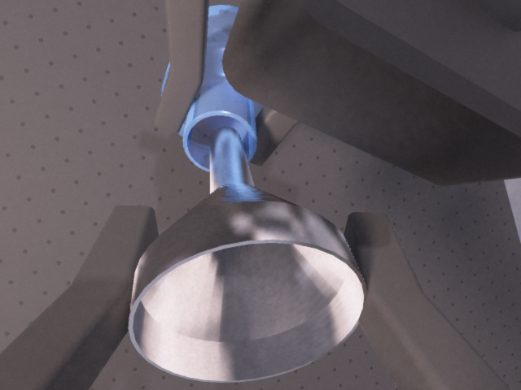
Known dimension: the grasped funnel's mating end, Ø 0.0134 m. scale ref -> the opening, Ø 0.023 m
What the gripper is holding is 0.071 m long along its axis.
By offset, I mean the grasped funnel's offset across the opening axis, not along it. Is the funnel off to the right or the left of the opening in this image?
The right
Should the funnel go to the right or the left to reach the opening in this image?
The left
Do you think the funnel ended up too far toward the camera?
Yes
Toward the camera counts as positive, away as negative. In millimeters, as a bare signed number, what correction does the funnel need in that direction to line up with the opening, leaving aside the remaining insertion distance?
-3.5
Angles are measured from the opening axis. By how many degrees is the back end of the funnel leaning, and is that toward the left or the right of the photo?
5°, toward the right.
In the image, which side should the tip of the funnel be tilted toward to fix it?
Right
